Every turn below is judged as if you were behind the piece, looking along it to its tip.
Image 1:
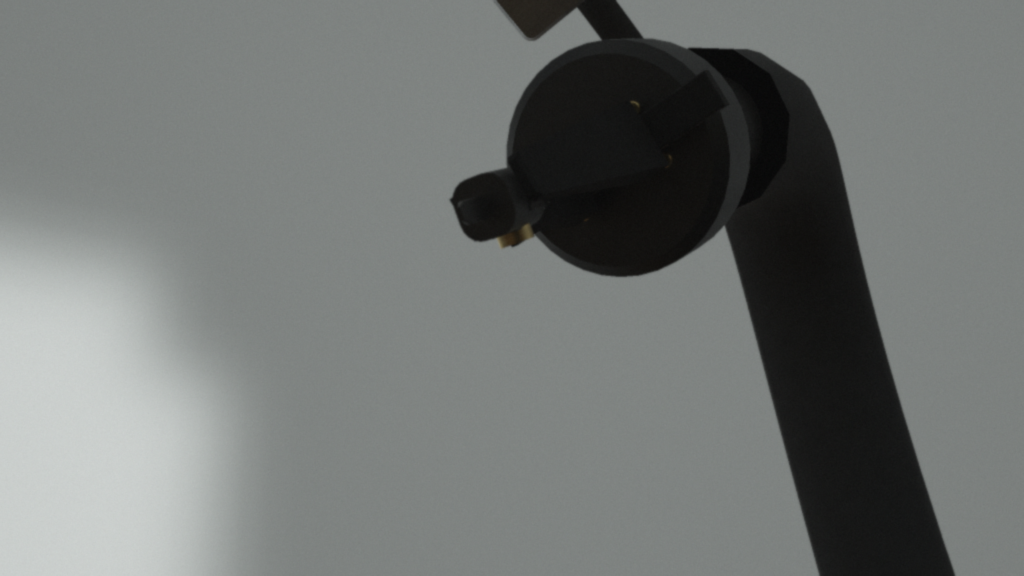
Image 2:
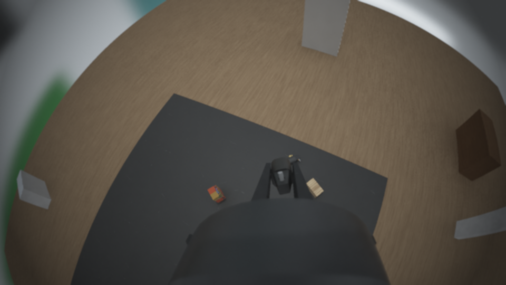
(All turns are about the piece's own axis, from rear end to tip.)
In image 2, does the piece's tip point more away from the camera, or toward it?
Away
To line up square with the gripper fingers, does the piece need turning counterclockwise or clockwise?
Clockwise
